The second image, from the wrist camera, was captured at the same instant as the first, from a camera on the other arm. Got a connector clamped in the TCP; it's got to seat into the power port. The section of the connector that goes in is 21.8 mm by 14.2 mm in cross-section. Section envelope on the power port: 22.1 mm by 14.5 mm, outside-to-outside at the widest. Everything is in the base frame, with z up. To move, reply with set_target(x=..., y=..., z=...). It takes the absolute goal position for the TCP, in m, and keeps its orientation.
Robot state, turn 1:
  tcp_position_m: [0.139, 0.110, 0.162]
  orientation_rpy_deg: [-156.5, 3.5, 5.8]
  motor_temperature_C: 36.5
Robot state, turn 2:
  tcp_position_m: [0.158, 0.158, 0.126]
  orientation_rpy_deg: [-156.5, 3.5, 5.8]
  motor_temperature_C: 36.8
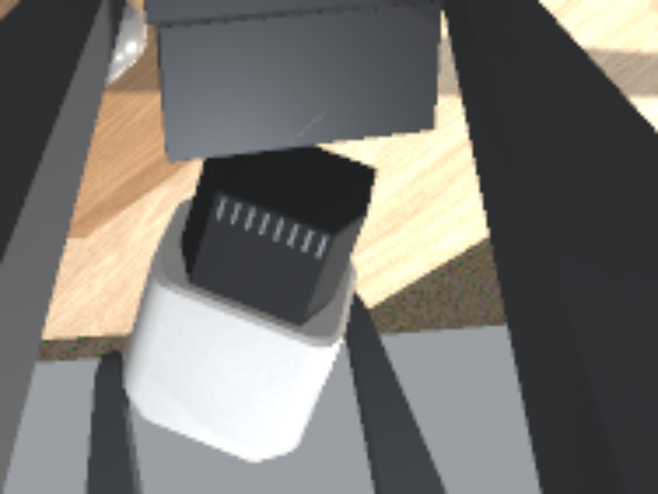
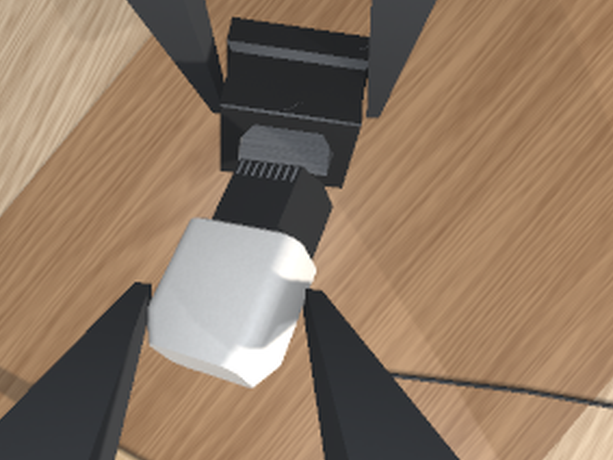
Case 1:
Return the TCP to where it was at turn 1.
set_target(x=0.139, y=0.110, z=0.162)
